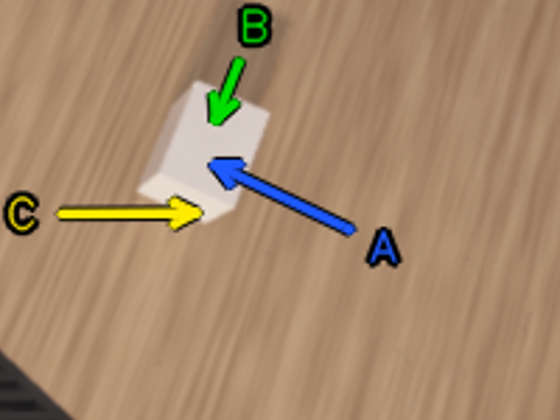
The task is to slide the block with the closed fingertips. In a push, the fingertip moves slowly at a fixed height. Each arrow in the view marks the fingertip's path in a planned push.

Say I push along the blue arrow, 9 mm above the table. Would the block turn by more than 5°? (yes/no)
no
